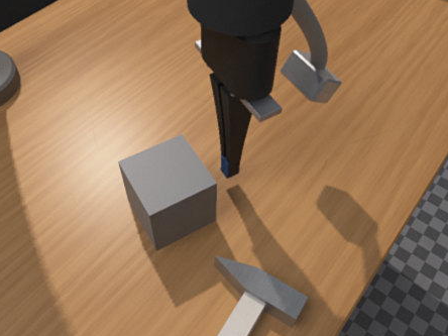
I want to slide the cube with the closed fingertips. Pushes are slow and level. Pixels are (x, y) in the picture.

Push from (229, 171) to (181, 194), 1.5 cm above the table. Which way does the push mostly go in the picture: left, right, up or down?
left

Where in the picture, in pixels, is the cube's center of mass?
(169, 192)

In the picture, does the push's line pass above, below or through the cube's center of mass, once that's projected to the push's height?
Through it

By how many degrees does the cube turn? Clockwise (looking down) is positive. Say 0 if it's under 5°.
0
